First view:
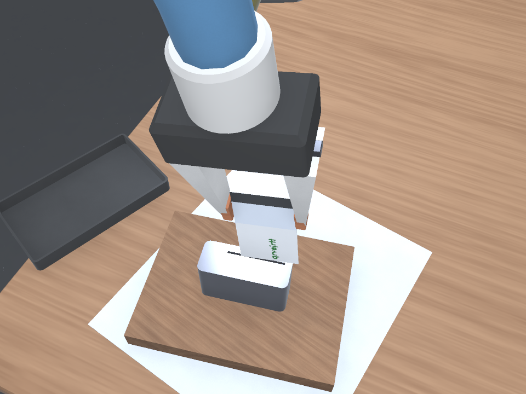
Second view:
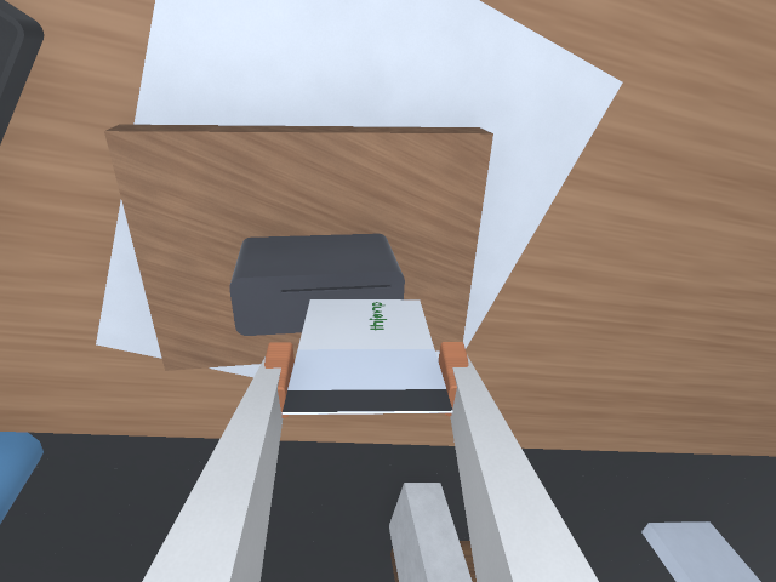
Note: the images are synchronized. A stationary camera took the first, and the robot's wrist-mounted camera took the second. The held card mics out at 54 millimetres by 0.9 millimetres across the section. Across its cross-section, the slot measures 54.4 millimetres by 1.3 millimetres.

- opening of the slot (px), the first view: [256, 257]
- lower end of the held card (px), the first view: [269, 259]
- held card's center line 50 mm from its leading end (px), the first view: [265, 224]
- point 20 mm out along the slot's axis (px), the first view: [256, 246]
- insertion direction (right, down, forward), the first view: [-0.01, 0.60, 0.80]
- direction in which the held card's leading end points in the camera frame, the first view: [0.08, 0.69, 0.72]
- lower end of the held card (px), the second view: [365, 300]
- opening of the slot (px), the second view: [337, 288]
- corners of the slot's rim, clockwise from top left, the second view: [283, 290], [388, 285], [388, 287], [283, 292]
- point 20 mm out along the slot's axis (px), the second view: [340, 309]
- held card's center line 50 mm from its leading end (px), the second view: [366, 353]
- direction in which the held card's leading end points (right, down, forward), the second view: [-0.05, -0.39, 0.92]
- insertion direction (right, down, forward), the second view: [-0.16, -0.48, 0.86]
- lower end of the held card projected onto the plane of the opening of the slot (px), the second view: [363, 293]
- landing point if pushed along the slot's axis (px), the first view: [269, 263]
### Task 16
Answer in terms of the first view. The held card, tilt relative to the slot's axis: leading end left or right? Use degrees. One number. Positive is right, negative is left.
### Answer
5
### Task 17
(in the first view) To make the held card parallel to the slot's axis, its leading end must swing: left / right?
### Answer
left
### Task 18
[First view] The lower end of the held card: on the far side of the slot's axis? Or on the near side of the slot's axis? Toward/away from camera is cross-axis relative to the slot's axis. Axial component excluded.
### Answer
near side
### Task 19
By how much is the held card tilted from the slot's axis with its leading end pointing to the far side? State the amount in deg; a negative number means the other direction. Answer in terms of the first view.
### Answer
-7
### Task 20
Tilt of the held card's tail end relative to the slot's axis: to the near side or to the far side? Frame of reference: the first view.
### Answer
far side
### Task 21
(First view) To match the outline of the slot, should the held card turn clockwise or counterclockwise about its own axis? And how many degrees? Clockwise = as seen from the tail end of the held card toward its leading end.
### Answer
0 degrees
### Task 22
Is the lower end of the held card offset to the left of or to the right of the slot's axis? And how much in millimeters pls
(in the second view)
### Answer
right, 12.6 mm
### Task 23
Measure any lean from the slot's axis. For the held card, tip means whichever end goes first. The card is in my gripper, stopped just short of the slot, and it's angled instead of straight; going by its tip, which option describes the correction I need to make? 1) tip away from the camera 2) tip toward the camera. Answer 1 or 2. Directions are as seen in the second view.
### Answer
2
